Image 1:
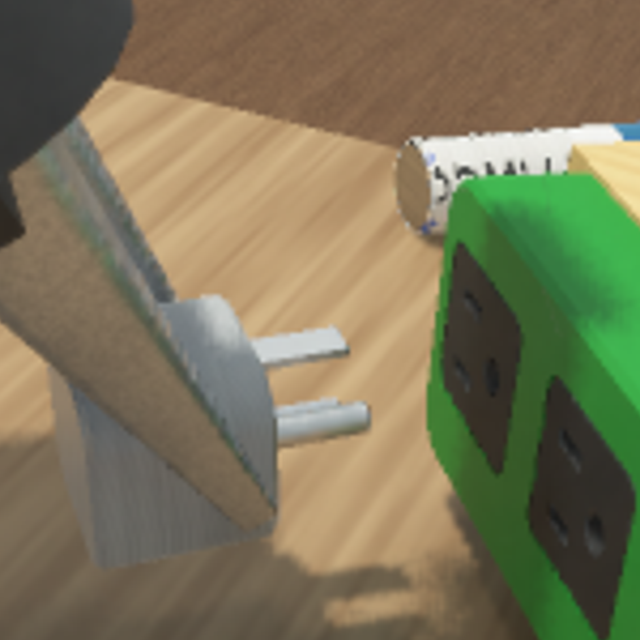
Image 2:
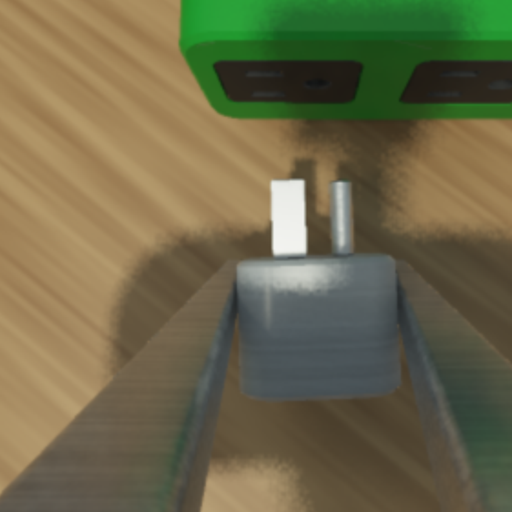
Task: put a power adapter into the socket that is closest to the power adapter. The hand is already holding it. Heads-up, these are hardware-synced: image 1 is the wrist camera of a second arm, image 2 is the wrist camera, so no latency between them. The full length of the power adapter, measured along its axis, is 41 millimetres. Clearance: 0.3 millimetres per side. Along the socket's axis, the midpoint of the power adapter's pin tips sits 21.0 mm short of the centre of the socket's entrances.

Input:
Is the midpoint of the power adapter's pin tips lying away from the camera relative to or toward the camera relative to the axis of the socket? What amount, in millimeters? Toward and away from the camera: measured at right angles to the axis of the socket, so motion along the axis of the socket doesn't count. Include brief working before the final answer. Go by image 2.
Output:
Image 2: leading end at x=312, y=181, socket at x=289, y=84
Image 1: leading end at x=354, y=395, socket at x=478, y=356
Let g be the gap along the axis, d the offset away from image 2's camera, and s the offset to the right in image 2
s ≈ 4.9 mm
In image 2 it looks 20.3 mm out along the axis: 0.94 g + 0.34 d - 0.01 s = 20.3
In image 1 it looks 4.2 mm across the axis (down is positive): 0.83 d + 0.55 s = 4.2
Solving: g = 21.0 mm, d = 1.8 mm
Answer: Away, 1.8 mm
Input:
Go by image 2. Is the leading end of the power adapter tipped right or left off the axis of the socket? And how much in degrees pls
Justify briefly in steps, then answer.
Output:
Leading end at x=312, y=181
30 mm back along its center line: x=317, y=325
If it were straight, that would be at x=312, y=326
The difference has a component of 5.6 px right
At about 4.85 px/mm, that's 5.6 / 4.85 = 1.2 mm
Its back end leans asin(1.2 / 30) = 2° that way, so its leading end points left
Answer: Left, 2 deg
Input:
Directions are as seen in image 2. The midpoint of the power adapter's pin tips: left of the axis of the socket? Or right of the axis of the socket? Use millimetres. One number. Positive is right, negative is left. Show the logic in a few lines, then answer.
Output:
Leading end at x=312, y=181, socket at x=289, y=84
Gap along the axis ≈ 21.0 mm
Pushed straight in, it lands at x=312, y=87
Its miss has a component of 22.6 px right
Scale that way ≈ 4.59 px/mm
Offset = 22.6 / 4.59 = 4.9 mm
Answer: 4.9
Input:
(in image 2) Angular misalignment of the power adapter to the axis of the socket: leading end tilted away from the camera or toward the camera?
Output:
Toward
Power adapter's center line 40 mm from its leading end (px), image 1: x=79, y=444
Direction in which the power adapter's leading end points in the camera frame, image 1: [0.91, -0.18, 0.37]
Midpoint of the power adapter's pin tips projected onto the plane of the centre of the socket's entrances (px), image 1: x=487, y=383
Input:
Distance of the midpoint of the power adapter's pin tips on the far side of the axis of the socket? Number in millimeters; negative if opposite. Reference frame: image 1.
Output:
-3.1
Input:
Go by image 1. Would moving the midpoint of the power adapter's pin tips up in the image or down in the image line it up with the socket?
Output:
Up
